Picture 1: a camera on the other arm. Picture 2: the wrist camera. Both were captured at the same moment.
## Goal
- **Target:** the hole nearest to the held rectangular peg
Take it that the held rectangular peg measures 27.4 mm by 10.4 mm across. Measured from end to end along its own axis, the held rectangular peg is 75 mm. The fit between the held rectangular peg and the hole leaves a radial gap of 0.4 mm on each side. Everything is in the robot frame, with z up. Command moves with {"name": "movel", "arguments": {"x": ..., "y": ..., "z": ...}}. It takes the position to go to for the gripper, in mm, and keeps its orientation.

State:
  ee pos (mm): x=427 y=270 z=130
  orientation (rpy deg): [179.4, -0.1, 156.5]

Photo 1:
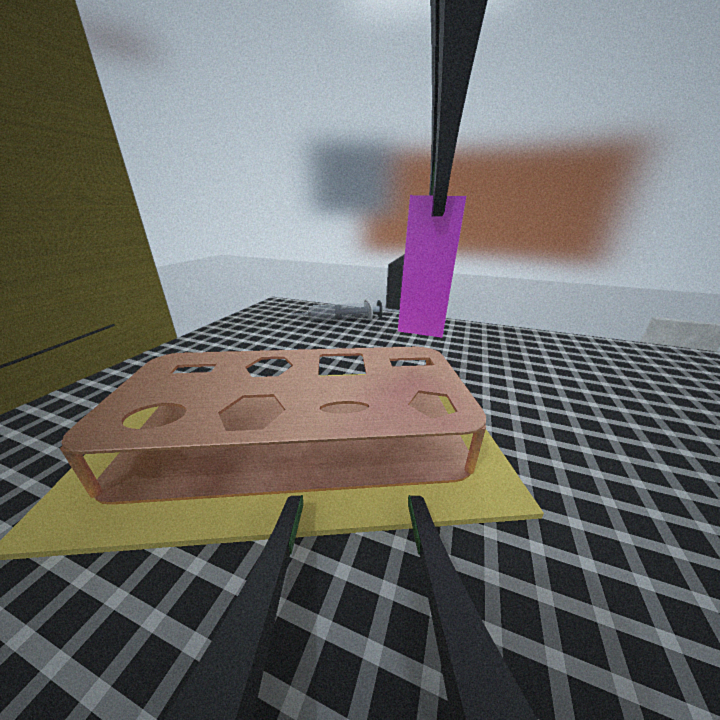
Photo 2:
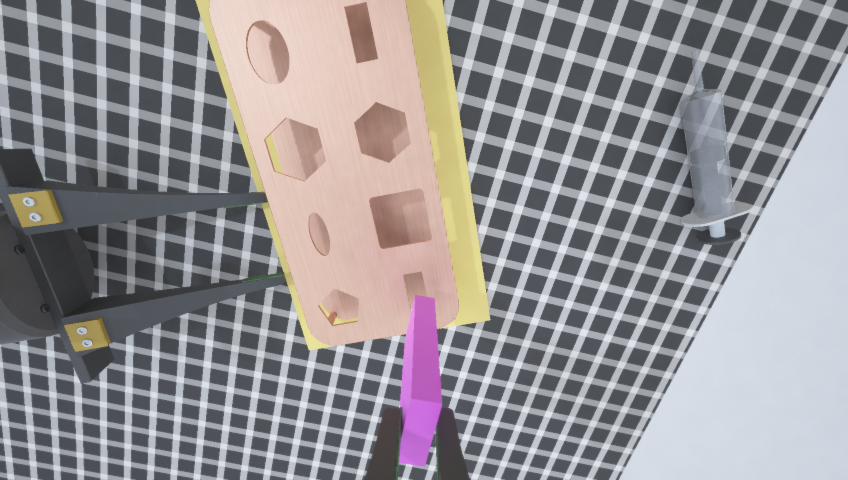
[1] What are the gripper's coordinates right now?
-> x=427 y=270 z=130
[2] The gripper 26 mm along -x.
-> {"name": "movel", "arguments": {"x": 401, "y": 270, "z": 130}}
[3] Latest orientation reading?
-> [179.4, -0.1, 156.5]
